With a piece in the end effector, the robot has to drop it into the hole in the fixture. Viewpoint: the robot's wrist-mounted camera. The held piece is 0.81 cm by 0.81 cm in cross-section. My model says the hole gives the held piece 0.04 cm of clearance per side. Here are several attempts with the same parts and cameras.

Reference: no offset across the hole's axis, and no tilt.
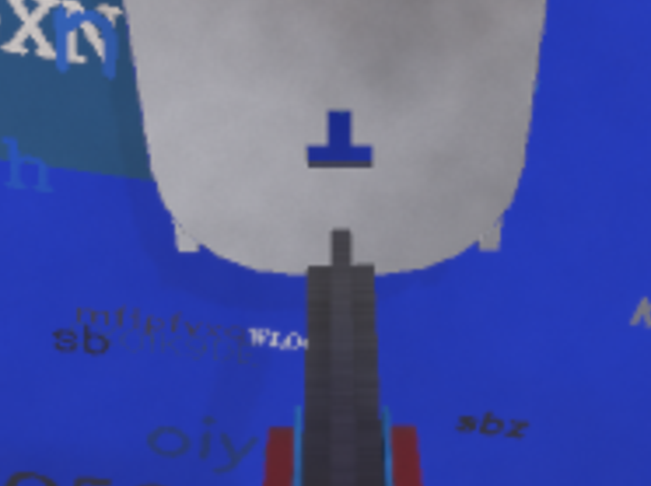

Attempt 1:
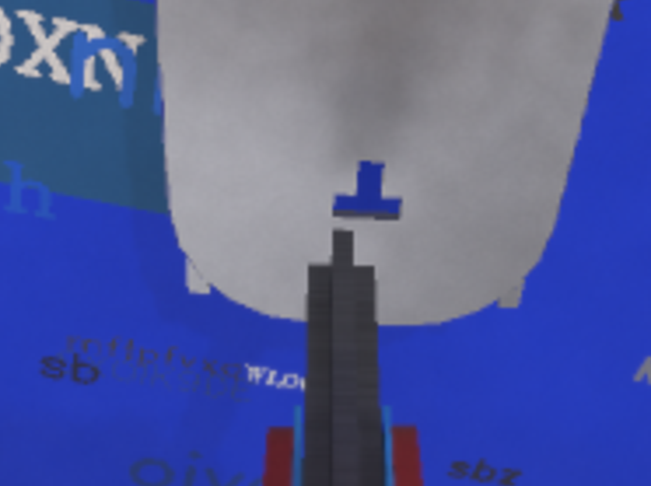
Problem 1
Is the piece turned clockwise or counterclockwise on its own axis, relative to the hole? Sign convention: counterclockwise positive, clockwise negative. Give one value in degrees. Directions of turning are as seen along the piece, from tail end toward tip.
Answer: 1.4
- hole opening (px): (368, 191)

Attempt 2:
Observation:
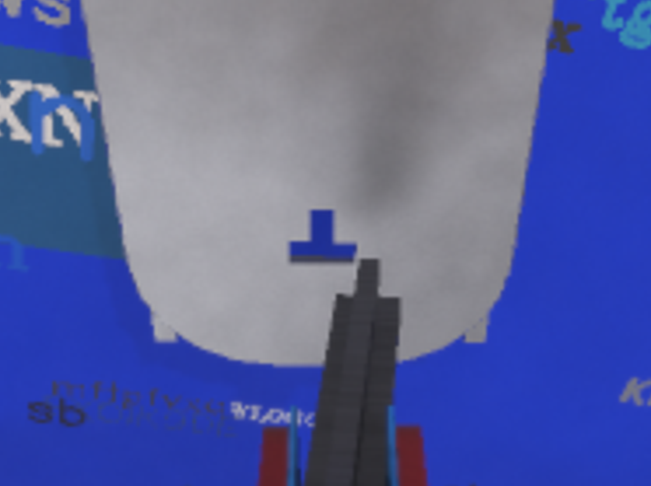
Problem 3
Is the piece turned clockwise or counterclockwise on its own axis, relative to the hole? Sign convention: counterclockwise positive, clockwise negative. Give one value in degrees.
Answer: 1.0
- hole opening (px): (322, 237)
